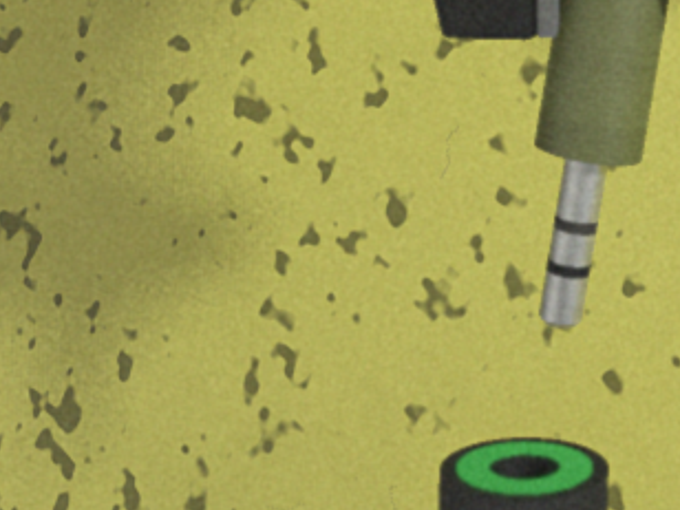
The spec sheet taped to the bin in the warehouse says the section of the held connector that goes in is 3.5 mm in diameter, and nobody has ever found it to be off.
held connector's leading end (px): (558, 323)
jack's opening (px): (524, 467)
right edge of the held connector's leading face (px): (574, 325)
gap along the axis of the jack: 0 mm
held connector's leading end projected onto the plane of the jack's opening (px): (558, 327)
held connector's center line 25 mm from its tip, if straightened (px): (567, 10)

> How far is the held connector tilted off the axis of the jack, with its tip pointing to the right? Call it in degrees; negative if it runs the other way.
-8

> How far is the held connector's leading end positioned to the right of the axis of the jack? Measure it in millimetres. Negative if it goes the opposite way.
2

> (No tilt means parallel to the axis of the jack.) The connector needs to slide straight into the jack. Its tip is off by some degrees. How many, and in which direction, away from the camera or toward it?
4 degrees, away from the camera.

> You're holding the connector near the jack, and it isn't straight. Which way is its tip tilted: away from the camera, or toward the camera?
away

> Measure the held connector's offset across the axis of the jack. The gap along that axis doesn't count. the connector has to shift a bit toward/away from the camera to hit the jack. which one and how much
toward, 30 mm

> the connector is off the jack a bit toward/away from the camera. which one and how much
away, 30 mm
